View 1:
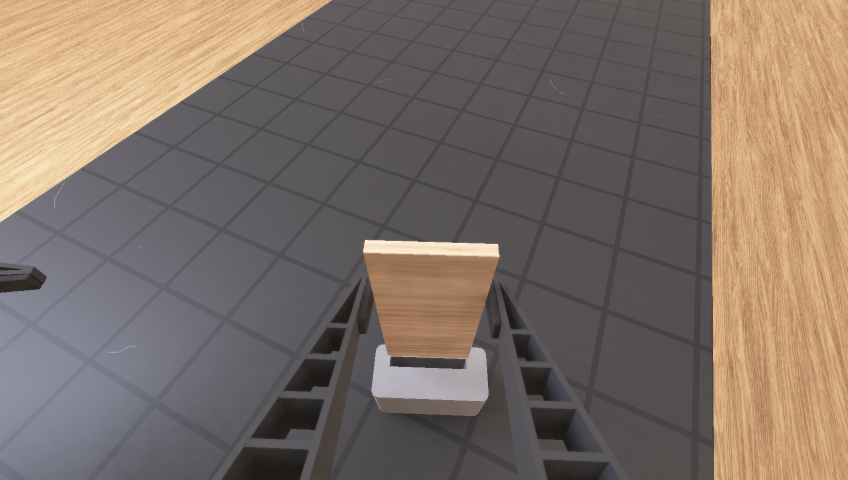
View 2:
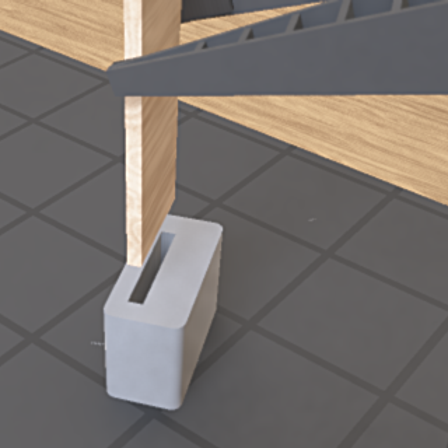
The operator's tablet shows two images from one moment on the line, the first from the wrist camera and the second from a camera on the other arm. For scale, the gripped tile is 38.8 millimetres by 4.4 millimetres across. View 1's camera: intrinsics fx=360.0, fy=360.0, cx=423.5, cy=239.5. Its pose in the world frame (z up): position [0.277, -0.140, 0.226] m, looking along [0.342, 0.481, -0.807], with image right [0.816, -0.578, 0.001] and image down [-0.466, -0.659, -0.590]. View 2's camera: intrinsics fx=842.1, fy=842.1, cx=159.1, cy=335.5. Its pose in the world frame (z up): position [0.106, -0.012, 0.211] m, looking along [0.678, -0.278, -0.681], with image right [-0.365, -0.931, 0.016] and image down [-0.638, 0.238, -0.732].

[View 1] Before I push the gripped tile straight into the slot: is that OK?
Yes. It's lined up and straight, so guide it straight in.
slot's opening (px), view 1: (428, 362)
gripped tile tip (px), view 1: (428, 352)
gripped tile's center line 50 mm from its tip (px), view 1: (429, 307)
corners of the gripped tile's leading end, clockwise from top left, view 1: (388, 346), (467, 349), (468, 358), (387, 355)
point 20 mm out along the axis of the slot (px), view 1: (428, 349)
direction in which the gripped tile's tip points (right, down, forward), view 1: [0.00, 0.59, 0.81]
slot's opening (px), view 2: (152, 266)
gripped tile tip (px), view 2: (152, 230)
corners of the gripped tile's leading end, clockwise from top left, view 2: (162, 197), (174, 199), (141, 267), (127, 264)
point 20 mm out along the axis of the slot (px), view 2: (153, 216)
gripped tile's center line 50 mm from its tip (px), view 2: (153, 85)
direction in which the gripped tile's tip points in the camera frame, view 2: [-0.02, 0.73, 0.68]
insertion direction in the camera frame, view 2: [-0.02, 0.73, 0.68]
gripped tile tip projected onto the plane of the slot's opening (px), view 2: (151, 266)
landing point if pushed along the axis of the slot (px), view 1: (427, 362)
